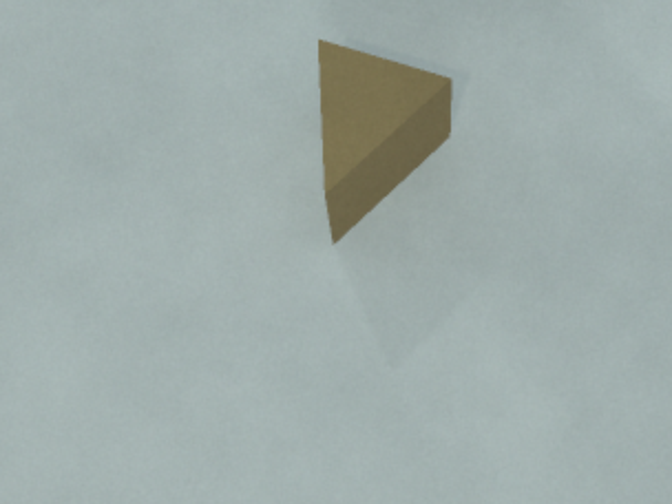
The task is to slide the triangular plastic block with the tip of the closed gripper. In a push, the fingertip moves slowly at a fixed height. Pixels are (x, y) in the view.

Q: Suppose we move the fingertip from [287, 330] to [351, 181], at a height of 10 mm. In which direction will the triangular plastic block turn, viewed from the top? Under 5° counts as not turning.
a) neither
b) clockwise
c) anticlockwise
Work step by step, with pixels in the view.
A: In the view, it goes mostly up.
The center of mass is at [367, 131]. Projected to the push's height, it's at [368, 141].
The push's line passes through the center of mass.
Pushing up, through the center of mass, slides it with almost no turn.
Answer: a
